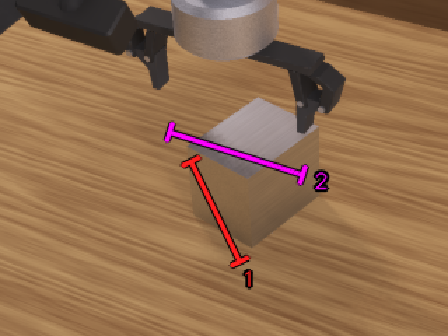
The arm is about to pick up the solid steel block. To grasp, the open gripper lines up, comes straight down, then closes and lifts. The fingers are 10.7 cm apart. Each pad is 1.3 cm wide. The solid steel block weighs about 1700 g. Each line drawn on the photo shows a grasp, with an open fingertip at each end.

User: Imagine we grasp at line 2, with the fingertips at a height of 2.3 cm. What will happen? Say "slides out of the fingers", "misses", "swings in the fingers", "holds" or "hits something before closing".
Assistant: hits something before closing
